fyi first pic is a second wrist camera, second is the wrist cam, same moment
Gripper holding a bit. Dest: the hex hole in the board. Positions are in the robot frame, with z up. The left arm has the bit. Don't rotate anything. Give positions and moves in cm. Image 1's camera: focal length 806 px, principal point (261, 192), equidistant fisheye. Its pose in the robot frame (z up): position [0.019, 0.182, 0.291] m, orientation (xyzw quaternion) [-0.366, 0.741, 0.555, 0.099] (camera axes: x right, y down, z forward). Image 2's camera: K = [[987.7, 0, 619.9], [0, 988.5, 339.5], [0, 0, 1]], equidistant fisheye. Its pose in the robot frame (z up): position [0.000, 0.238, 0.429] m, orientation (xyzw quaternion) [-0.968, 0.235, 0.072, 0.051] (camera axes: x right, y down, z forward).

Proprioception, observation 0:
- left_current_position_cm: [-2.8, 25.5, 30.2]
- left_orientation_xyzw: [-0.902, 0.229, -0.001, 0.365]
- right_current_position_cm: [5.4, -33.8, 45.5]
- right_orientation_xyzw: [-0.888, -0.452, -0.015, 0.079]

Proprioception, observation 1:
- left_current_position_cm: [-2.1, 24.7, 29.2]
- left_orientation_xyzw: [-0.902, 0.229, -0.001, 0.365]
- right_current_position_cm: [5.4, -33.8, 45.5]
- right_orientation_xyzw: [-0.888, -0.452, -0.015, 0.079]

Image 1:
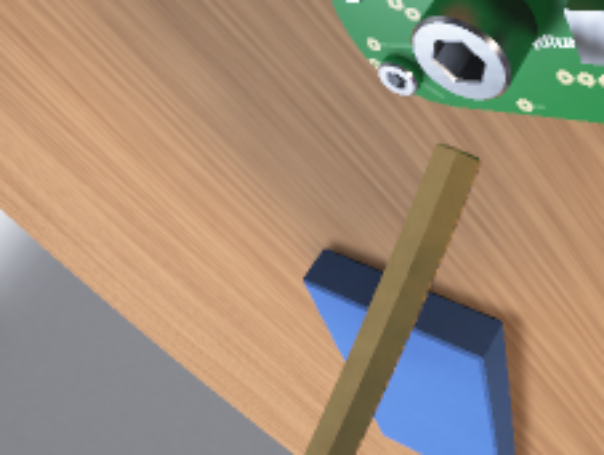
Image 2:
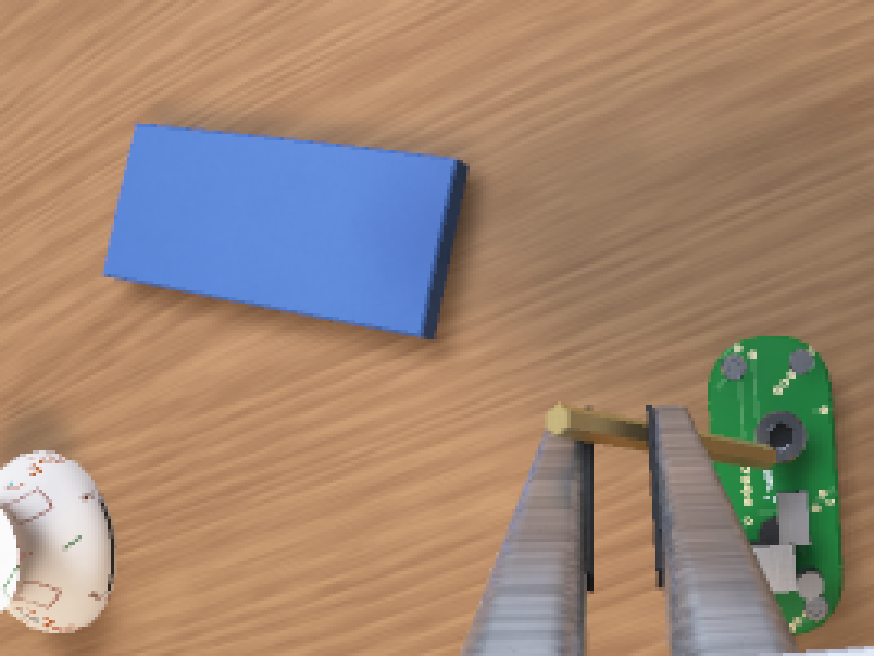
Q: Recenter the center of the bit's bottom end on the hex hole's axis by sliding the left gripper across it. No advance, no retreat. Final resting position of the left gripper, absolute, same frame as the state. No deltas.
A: [-1.7, 24.9, 29.2]

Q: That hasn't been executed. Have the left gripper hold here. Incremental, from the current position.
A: [0.0, 0.0, 0.0]
